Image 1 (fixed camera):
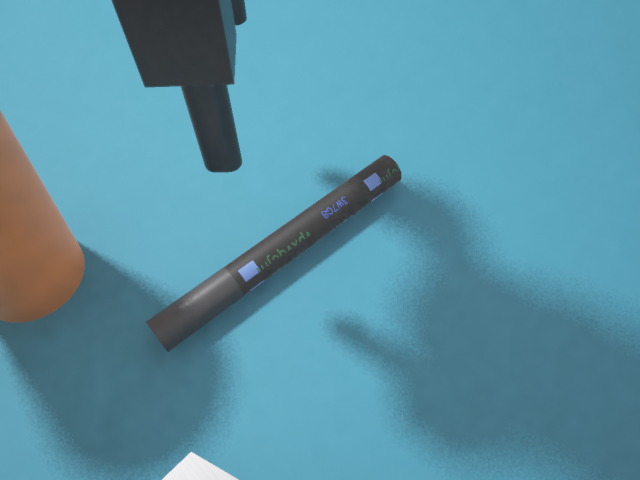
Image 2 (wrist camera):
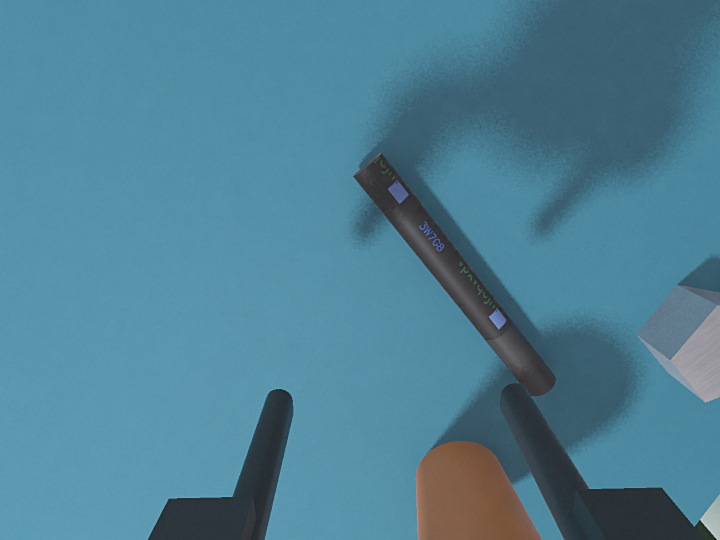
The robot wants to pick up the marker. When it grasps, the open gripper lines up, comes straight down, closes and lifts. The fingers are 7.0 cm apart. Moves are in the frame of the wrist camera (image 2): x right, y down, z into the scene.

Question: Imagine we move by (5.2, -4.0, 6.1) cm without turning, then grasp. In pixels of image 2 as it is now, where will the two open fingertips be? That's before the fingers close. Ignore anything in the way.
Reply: (420, 281) and (566, 277)

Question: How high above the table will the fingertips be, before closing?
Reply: 0.4 cm

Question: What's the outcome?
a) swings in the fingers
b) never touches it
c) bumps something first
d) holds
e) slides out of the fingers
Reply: d
